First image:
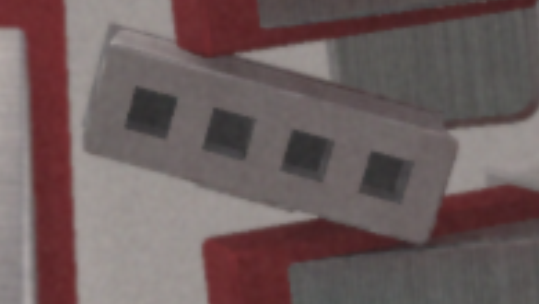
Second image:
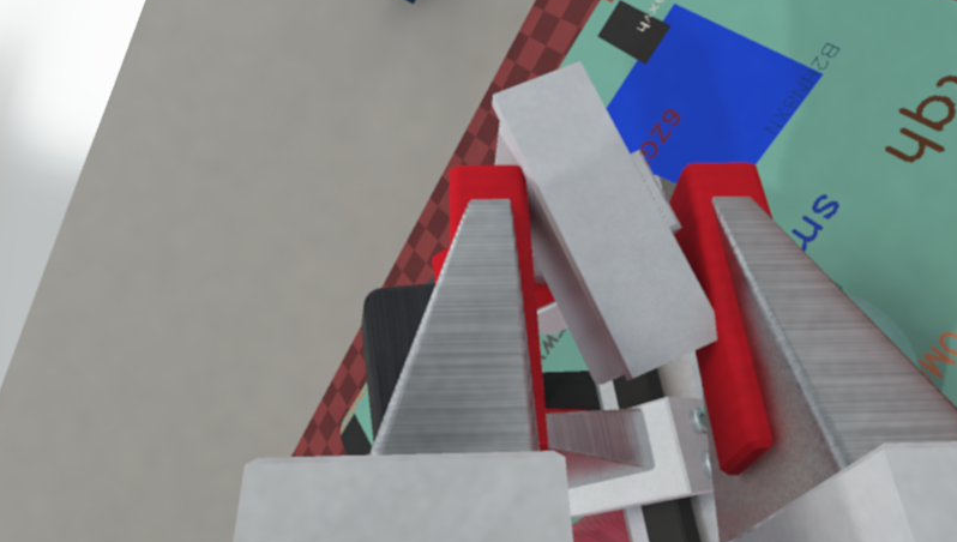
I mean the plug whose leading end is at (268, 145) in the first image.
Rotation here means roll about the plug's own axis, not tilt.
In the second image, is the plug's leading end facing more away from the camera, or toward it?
away

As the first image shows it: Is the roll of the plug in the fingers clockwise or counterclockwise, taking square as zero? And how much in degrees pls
23 degrees clockwise

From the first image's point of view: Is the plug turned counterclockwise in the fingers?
no

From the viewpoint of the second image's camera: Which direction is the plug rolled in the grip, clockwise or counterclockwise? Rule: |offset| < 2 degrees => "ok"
counterclockwise
